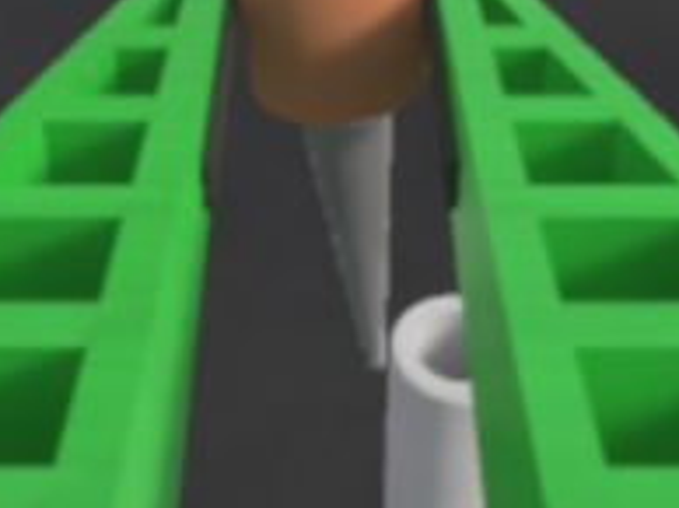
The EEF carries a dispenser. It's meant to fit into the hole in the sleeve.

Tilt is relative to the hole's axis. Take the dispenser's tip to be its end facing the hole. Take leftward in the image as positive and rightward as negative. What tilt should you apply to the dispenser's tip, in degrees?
6°
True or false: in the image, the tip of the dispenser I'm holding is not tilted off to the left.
True
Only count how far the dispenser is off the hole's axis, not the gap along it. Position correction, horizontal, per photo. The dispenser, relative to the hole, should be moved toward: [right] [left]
Right
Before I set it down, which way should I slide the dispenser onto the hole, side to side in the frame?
Right
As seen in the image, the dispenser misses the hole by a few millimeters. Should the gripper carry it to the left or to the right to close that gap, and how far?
To the right, 8.8 mm
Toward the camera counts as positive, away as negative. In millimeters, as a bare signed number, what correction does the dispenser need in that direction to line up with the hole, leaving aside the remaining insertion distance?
-3.6
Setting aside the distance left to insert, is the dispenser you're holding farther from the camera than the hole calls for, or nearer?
Nearer
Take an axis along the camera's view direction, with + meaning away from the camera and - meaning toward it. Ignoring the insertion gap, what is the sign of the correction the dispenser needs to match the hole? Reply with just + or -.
+
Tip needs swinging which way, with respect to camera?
Away from the camera.
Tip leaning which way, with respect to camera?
Toward the camera.
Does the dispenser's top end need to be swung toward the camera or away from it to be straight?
The top end needs to be swung toward the camera.
